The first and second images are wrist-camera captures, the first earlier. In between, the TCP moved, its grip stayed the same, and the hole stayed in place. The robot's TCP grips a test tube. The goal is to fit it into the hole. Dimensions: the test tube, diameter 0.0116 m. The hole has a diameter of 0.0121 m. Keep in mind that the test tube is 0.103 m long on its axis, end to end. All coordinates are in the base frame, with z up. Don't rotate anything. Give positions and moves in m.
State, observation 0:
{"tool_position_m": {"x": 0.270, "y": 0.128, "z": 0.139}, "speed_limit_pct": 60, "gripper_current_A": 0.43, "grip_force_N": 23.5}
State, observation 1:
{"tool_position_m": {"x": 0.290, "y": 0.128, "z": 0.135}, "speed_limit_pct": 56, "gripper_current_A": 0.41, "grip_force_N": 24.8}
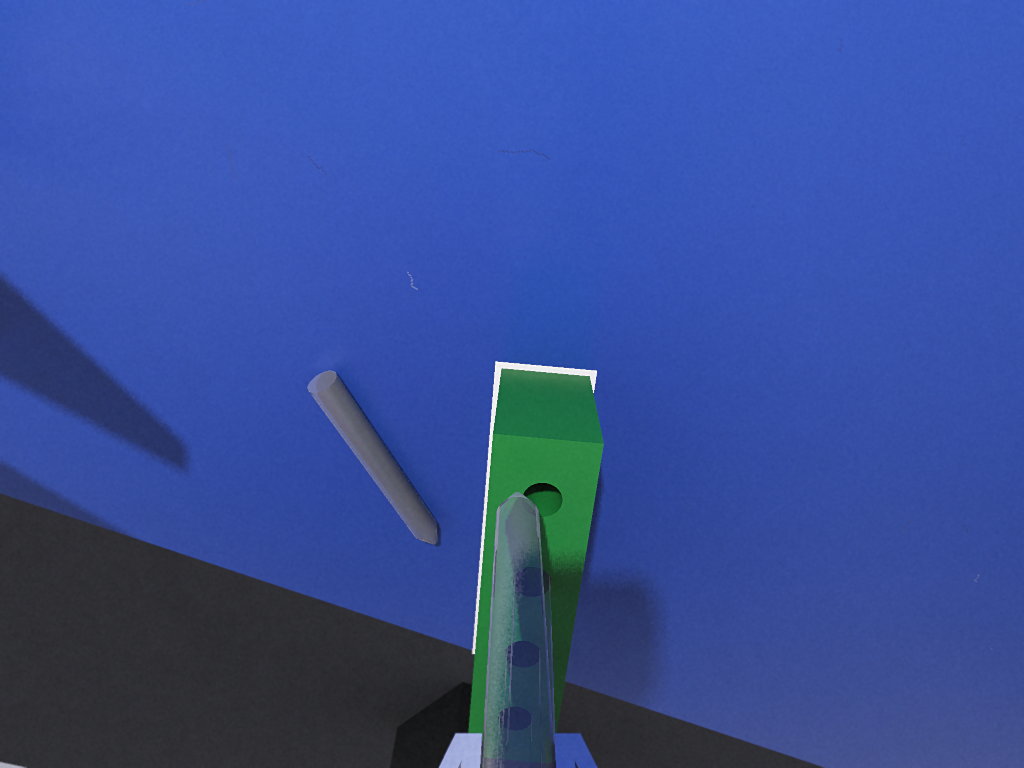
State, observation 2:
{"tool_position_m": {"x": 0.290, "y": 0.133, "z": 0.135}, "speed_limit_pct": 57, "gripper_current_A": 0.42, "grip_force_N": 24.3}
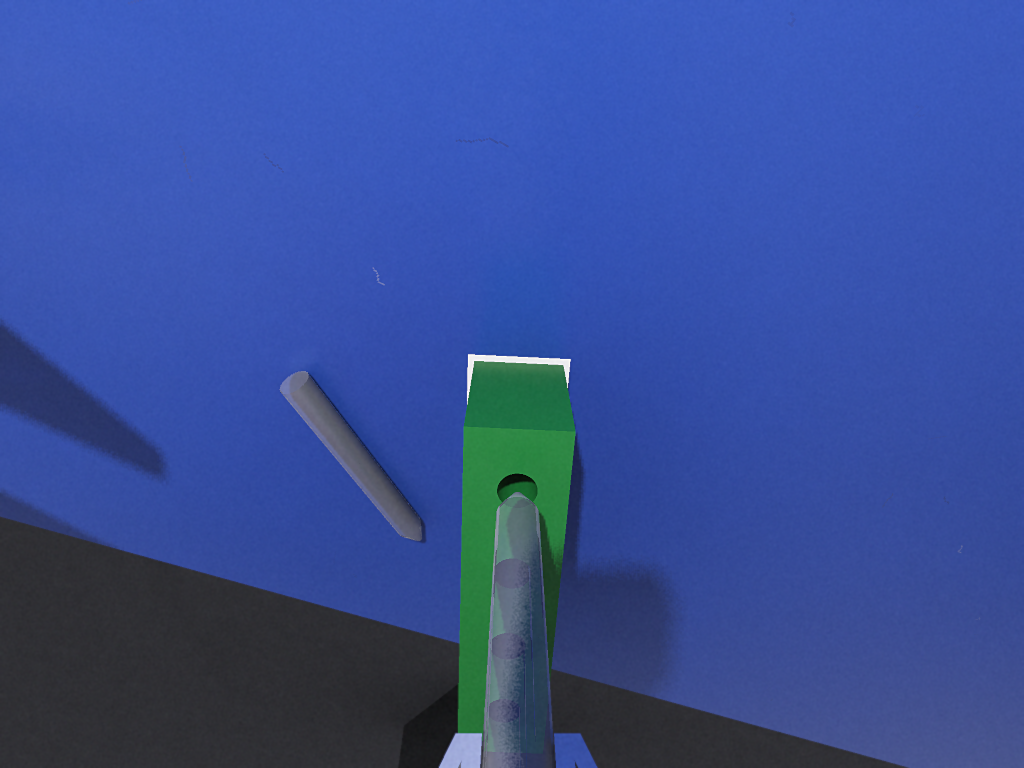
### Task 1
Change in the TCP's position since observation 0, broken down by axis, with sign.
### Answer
{"x": 0.020, "y": 0.005, "z": -0.004}
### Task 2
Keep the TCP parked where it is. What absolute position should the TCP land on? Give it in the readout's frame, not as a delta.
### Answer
{"x": 0.290, "y": 0.133, "z": 0.135}
